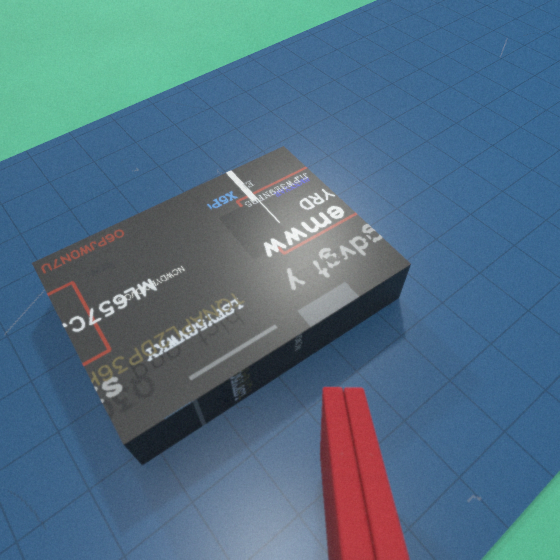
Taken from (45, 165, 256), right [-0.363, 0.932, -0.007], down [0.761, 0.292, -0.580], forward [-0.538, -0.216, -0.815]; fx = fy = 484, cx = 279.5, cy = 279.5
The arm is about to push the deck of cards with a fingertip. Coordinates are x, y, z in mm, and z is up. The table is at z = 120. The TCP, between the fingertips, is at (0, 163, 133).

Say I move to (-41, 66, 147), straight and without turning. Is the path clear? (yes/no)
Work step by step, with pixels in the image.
Path of the gripper's tip: (340, 420) to (94, 181)
Height above the table: 13 mm to 27 mm
After 21 mm, a finger hits the deck of cards at (267, 353).
Answer: no
